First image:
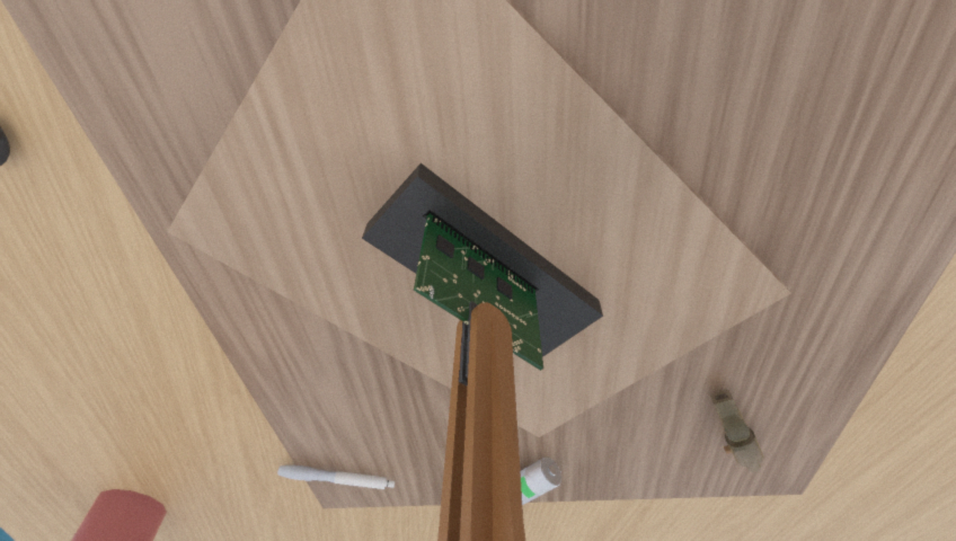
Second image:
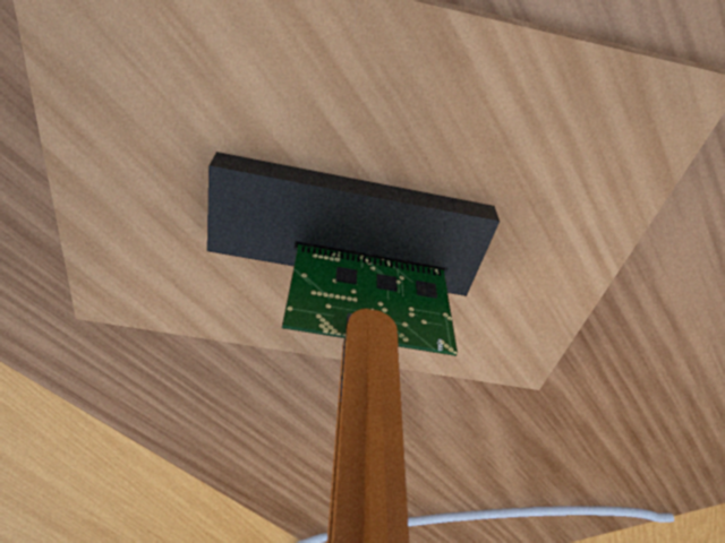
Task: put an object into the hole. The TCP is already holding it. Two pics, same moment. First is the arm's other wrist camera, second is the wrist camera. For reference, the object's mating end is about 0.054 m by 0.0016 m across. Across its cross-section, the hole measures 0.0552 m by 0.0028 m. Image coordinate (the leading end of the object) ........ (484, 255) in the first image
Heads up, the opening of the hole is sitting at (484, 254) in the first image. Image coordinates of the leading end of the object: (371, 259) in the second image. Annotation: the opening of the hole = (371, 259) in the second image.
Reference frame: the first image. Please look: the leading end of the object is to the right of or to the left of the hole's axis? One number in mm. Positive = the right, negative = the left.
0.0

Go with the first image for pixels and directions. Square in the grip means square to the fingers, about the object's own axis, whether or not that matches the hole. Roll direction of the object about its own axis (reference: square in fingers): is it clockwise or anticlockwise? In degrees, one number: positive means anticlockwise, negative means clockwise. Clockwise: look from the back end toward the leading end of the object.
0
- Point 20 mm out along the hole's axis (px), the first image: (483, 289)
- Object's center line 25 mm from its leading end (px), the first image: (483, 298)
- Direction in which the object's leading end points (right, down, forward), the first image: [0.02, -0.62, 0.78]
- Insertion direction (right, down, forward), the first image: [0.02, -0.62, 0.78]
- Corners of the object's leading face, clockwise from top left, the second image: (300, 244), (442, 270), (440, 273), (299, 248)
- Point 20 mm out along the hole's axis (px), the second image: (371, 295)
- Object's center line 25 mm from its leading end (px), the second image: (371, 305)
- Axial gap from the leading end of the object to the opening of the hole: 0.2 mm
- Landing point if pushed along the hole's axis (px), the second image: (371, 259)
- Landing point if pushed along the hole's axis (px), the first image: (484, 254)
